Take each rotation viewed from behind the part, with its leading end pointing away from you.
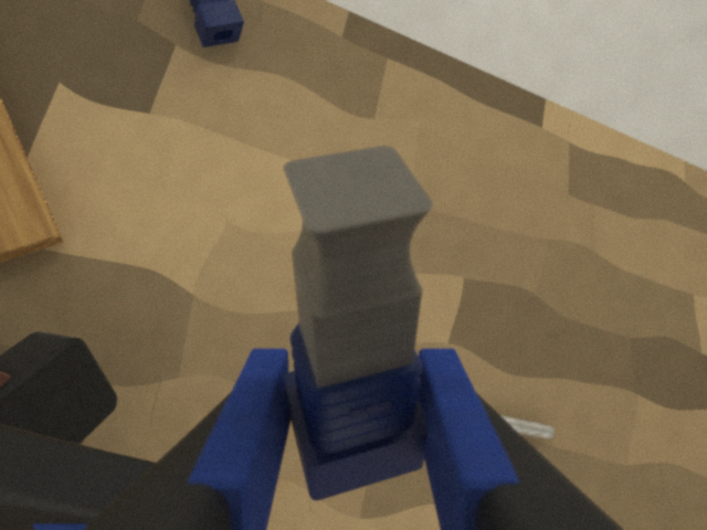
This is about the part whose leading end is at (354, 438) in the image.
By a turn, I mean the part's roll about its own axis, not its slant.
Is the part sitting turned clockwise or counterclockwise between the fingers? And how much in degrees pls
17° counterclockwise
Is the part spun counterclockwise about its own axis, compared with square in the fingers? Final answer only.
yes
